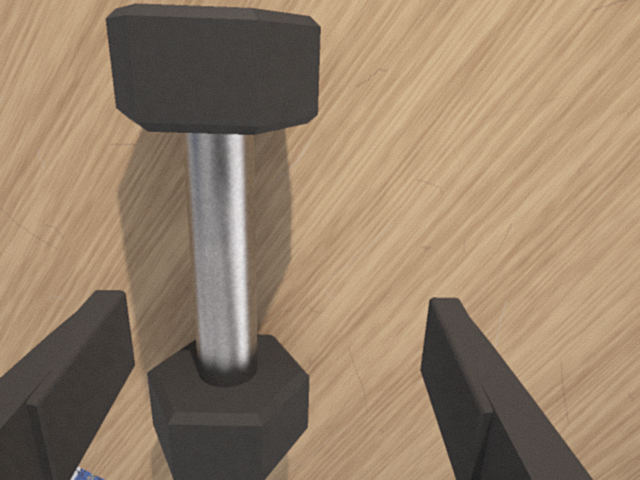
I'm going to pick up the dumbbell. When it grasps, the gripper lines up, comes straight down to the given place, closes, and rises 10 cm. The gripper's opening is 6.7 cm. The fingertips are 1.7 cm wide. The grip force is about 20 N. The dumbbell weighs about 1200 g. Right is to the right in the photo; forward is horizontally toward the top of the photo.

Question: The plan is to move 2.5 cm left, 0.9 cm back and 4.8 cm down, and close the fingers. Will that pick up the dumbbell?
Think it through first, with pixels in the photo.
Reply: Open fingertips: [111, 274] and [316, 278]
Their height above the table: 5.1 cm
Way in: clear.
Between the pads: nothing. They close 1.0 cm short of it.
Answer: No

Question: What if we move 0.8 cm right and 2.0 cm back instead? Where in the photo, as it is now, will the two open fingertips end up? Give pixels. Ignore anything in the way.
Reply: [176, 400] and [449, 405]

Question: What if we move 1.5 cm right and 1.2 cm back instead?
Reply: [203, 373] and [483, 378]
